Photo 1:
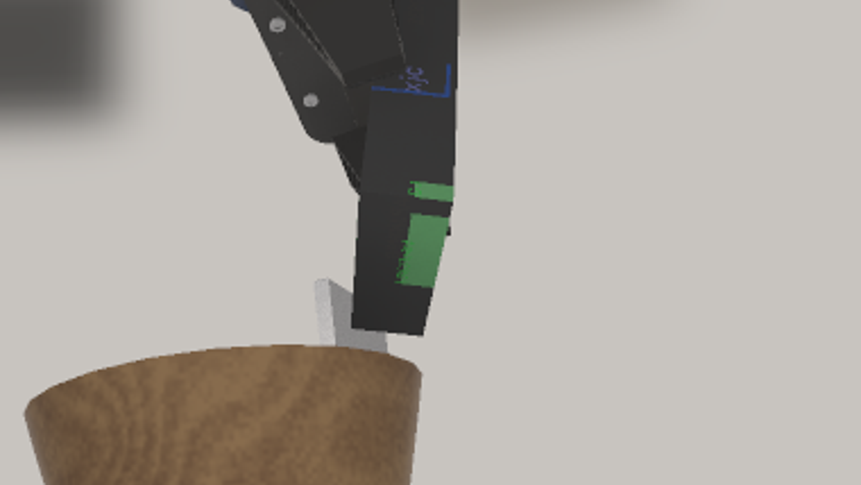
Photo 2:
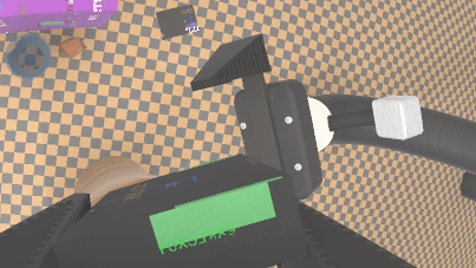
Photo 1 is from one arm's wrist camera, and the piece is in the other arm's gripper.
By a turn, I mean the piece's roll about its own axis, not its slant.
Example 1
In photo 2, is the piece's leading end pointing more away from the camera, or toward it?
away
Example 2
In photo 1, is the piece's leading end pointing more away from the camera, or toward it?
toward
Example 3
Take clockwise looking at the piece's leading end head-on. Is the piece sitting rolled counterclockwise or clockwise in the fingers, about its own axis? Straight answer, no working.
clockwise
